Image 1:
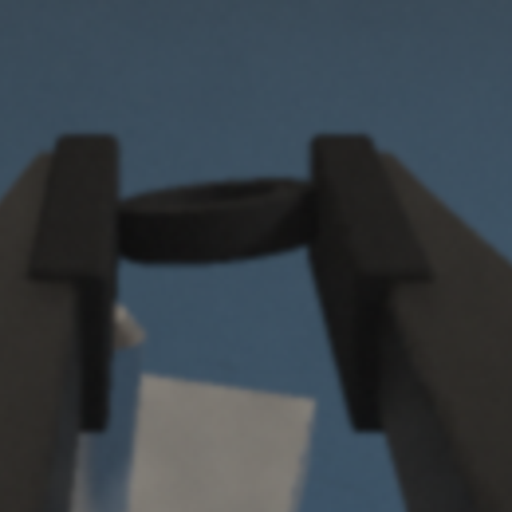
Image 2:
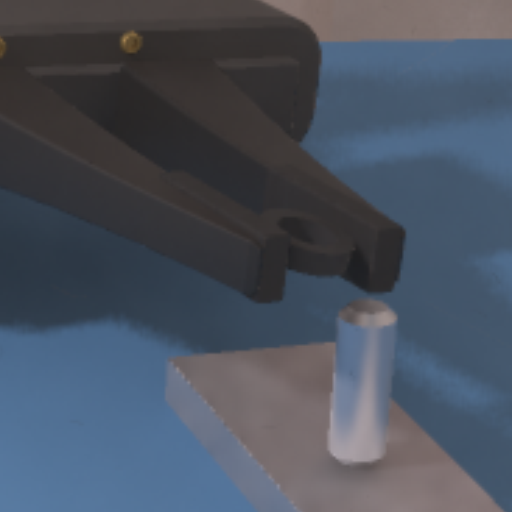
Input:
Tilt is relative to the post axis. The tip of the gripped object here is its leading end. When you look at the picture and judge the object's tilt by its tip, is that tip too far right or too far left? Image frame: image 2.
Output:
The tip is too far left.
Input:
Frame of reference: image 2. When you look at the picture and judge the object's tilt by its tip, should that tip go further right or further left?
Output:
The tip should go further right.
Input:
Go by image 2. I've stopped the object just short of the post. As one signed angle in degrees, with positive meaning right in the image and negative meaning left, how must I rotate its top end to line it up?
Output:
-14°
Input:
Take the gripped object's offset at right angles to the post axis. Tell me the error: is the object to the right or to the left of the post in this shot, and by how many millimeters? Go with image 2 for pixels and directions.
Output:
To the left, 14 millimeters
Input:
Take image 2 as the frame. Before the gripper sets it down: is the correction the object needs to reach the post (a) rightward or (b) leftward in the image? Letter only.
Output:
a
